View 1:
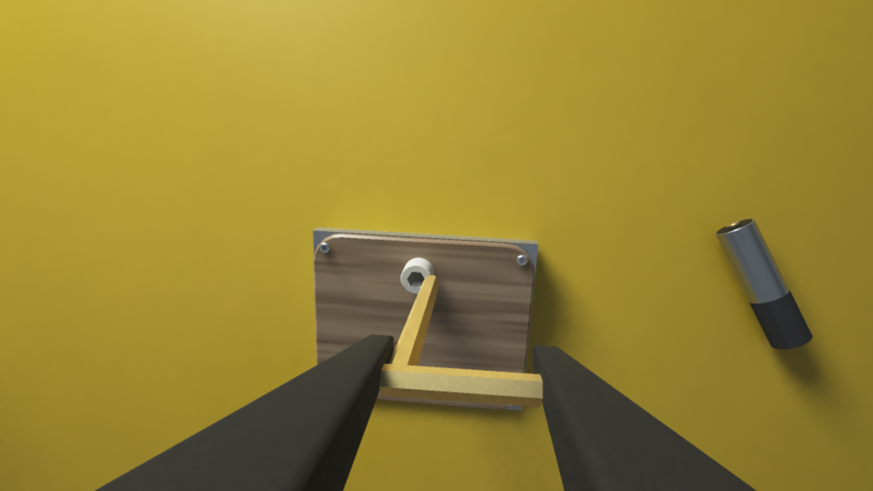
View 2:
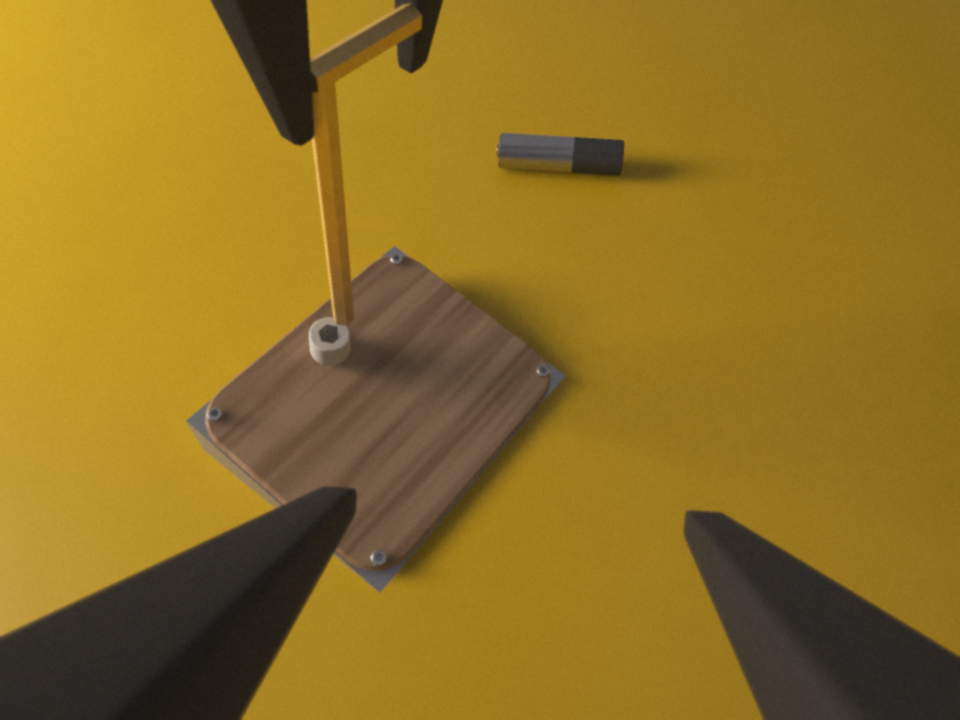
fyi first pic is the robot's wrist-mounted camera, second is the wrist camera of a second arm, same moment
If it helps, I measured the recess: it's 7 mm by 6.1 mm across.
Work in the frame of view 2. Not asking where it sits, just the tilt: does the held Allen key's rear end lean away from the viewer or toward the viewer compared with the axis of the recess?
Away

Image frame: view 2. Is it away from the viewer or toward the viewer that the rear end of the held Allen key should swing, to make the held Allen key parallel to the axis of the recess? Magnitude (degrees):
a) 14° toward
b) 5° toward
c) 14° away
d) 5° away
b

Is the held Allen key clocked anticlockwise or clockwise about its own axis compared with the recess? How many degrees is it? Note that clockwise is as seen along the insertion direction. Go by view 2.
0°

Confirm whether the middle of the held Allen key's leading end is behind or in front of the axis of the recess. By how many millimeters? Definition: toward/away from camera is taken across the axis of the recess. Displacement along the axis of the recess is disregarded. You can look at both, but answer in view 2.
4.3 mm behind

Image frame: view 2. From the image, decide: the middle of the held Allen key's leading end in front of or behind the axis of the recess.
Behind

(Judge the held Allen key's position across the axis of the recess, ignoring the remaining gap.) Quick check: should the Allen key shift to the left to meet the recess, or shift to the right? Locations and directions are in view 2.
It should shift to the left.

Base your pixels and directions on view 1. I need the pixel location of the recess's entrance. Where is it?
(416, 279)

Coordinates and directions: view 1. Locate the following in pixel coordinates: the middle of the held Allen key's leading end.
(431, 282)

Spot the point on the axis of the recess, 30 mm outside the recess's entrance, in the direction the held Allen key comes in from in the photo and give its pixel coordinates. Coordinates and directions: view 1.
(403, 311)

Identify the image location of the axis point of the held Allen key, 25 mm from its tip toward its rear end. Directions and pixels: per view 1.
(424, 301)

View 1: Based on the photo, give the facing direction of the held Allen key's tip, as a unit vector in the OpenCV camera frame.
[0.07, -0.17, 0.98]

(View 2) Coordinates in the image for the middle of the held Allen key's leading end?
(343, 318)

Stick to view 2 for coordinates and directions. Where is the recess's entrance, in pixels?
(329, 333)

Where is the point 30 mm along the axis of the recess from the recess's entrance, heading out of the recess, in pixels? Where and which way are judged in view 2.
(327, 274)

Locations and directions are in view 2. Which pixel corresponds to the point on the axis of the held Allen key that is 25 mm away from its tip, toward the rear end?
(338, 262)

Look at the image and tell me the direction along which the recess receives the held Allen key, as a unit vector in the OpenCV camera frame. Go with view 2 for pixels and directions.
[-0.17, 0.48, 0.86]

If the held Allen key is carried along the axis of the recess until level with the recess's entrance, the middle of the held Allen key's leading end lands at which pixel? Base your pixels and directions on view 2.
(343, 321)

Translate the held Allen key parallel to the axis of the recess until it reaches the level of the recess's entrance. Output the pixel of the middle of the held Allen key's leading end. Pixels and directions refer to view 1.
(431, 280)
